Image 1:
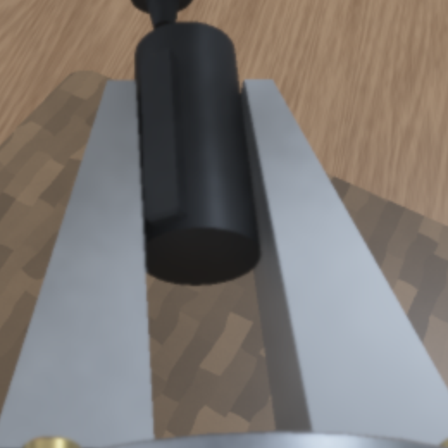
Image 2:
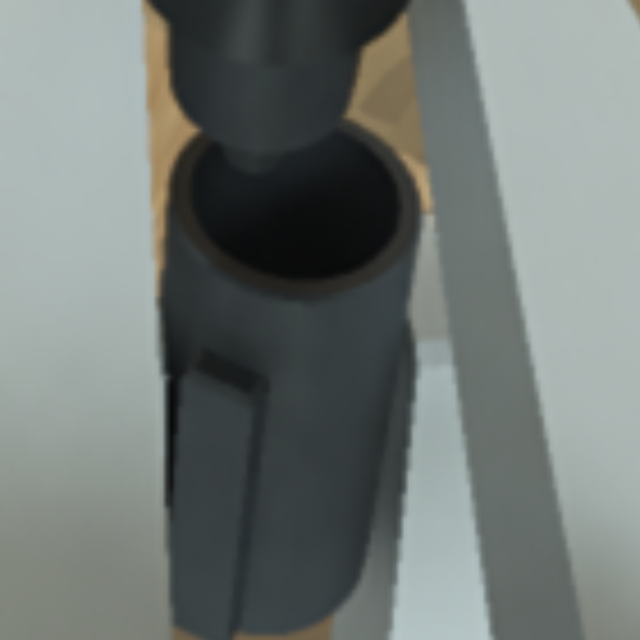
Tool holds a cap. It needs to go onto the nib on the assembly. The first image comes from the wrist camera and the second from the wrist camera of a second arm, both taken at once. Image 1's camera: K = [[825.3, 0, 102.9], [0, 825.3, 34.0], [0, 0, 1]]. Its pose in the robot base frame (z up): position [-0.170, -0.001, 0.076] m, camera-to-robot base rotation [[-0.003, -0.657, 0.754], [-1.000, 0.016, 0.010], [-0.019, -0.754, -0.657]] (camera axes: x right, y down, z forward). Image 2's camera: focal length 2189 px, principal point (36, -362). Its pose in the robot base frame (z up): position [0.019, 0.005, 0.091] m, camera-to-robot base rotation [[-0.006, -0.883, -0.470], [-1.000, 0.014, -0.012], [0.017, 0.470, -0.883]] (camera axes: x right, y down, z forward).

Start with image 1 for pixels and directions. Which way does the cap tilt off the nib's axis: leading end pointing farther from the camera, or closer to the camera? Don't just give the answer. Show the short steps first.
If it were straight, the cap would be seen about 55° from end-on
It's seen about 49° from end-on
Its tail end leans 55 - 49 = 6° closer to the camera, so its leading end points farther from the camera
Answer: farther
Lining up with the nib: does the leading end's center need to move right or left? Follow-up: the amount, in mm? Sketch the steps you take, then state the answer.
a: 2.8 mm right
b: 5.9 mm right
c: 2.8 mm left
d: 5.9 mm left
Leading end at (184, 54), nib at (164, 27)
Gap along the axis ≈ 5.1 mm
Pushed straight on, it lands at (182, 28)
Its miss has a component of 17.8 px right
Scale that way ≈ 6.28 px/mm
Offset = 17.8 / 6.28 = 2.8 mm
Answer: c
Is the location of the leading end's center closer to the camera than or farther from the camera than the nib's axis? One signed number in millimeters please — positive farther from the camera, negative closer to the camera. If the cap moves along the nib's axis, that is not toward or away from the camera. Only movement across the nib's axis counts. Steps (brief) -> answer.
Image 1: leading end at (184, 54), nib at (164, 27)
Image 2: leading end at (294, 195), nib at (253, 148)
Let g be the gap along the axis, d the offset away from image 1's camera, and s the offset to the right in image 1
s ≈ 2.8 mm
In image 1 it looks 4.3 mm out along the axis: 0.8 g + 0.6 d - 0.01 s = 4.3
In image 2 it looks 2.5 mm out along the axis: 0.6 g - 0.79 d - 0.06 s = 2.5
Solving: g = 5.1 mm, d = 0.5 mm
Answer: 0.5
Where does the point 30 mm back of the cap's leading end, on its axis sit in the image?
(196, 226)
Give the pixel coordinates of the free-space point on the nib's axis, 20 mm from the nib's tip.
(171, 137)
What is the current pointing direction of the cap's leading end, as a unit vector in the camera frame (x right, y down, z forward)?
[0.01, -0.74, 0.68]
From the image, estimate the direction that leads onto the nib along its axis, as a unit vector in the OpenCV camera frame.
[-0.01, -0.80, 0.60]
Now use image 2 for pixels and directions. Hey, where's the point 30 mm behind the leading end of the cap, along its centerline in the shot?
(260, 491)
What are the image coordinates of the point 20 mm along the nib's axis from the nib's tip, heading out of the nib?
(235, 336)
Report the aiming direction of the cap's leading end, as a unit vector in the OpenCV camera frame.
[0.01, -0.82, -0.57]
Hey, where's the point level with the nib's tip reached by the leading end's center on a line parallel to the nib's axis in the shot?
(301, 144)
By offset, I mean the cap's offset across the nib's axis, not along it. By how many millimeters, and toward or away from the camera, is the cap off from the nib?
0.8 mm away from the camera.
